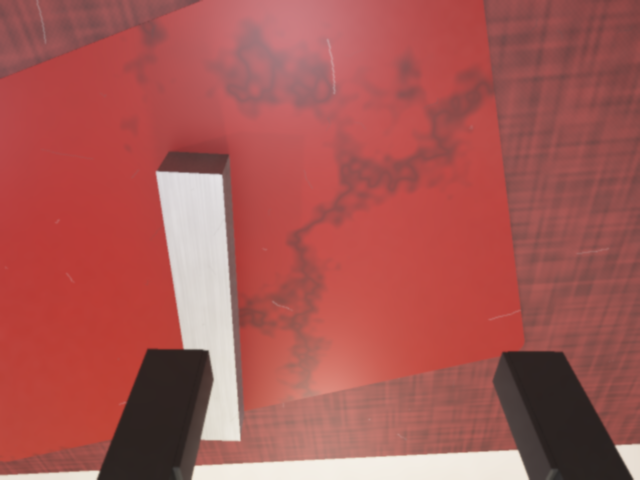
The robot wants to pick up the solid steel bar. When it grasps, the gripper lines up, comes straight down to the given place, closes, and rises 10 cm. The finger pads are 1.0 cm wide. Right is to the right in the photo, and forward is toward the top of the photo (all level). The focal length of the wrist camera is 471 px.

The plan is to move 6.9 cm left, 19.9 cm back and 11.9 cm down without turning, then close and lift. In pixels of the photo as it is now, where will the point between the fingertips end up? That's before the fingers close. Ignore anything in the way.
(227, 423)

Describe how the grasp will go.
It swings in the fingers, since they grip too far from its center of mass.

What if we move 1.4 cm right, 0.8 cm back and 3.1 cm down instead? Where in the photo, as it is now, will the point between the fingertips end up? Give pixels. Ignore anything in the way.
(397, 298)

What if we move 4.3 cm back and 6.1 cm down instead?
(339, 314)

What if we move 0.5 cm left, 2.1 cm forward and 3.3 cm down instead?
(330, 202)

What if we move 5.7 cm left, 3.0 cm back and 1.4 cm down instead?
(140, 400)

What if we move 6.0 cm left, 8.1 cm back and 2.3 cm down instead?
(173, 467)
